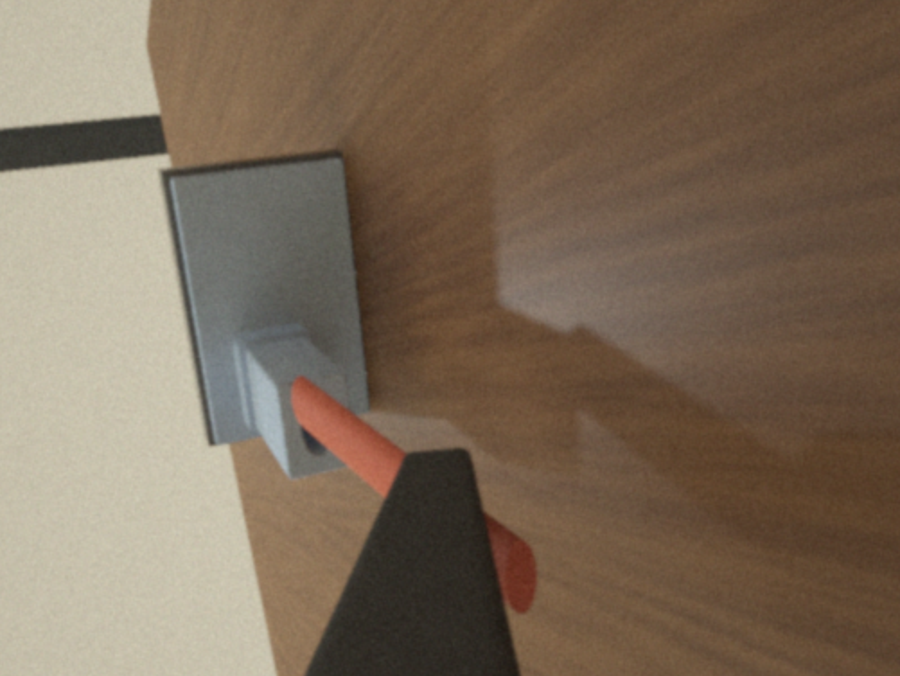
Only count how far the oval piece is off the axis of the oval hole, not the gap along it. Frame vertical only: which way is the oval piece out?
Toward the top
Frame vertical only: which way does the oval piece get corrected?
Toward the bottom
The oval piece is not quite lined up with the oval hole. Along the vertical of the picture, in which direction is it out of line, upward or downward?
Upward
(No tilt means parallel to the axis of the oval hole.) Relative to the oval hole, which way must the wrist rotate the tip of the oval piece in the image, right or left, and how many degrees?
Right, 7 degrees
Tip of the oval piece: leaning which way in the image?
Left
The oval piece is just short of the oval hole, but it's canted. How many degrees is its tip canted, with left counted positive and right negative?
+7°
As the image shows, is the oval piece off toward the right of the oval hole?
No
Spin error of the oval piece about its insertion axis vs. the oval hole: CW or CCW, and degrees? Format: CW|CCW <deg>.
CCW 3
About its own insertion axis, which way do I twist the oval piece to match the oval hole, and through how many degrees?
Clockwise, through 3 degrees.
